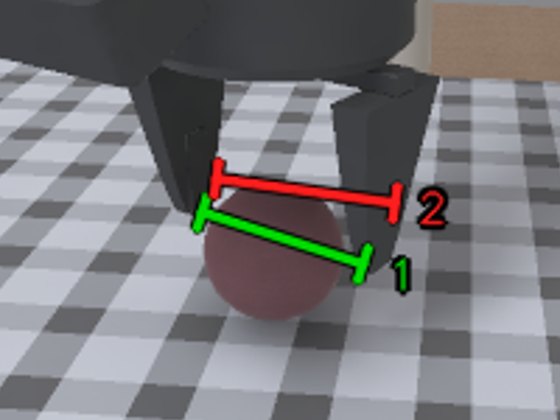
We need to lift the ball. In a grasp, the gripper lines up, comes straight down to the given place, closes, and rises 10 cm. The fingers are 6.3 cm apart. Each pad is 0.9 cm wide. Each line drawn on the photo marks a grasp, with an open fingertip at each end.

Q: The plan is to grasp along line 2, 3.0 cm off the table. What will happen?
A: The fingers miss it, and close on air.
